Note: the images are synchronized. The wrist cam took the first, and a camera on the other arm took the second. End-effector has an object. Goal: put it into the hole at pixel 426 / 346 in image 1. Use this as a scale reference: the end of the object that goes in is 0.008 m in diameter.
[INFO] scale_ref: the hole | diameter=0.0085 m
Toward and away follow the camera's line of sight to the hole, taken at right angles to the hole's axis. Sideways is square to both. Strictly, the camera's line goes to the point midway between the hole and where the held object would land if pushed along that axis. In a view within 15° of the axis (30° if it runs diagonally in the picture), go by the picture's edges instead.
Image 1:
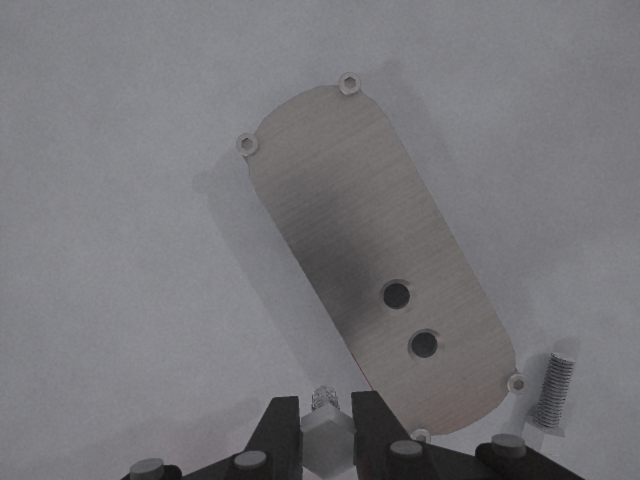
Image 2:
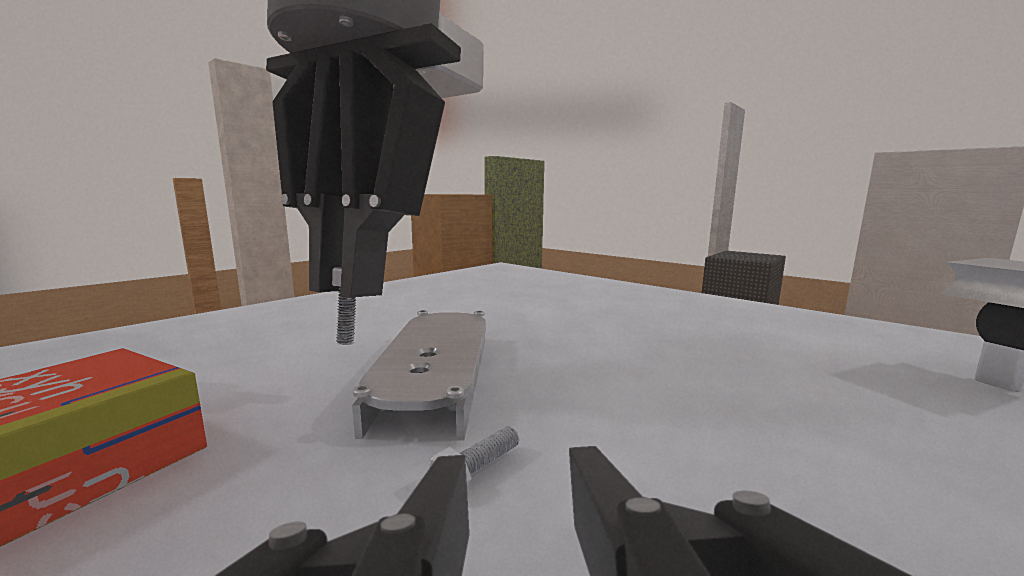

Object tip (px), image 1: x=324, y=398
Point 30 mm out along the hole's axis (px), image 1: x=460, y=389
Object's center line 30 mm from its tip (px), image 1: x=327, y=441
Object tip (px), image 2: x=345, y=343
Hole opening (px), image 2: x=419, y=367
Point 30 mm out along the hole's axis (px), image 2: x=416, y=301
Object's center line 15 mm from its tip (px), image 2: x=346, y=310
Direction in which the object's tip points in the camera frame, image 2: [-0.08, 0.99, 0.08]
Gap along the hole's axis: 8.8 mm
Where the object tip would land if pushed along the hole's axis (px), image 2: x=346, y=361
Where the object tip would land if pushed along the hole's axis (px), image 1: x=324, y=385

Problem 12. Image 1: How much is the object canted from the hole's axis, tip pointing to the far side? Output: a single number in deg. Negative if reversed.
8

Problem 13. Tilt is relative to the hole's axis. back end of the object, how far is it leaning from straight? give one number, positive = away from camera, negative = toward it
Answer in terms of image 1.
-8°

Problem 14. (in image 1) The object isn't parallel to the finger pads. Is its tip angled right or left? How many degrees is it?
0°

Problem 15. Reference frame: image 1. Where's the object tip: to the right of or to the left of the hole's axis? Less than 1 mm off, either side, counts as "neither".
Left

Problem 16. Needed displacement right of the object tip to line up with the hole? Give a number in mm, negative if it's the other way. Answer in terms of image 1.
34.8

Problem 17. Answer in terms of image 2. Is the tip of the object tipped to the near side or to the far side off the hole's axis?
Near side

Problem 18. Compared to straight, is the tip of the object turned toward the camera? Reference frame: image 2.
Yes

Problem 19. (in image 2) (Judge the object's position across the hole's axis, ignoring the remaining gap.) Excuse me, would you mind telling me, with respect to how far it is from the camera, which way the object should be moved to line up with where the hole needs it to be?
Nearer the camera

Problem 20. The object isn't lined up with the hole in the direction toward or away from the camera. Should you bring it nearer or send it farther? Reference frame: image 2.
Nearer

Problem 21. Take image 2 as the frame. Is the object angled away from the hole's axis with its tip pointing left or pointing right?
Left

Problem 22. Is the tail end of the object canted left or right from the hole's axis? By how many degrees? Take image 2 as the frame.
Right, 6°
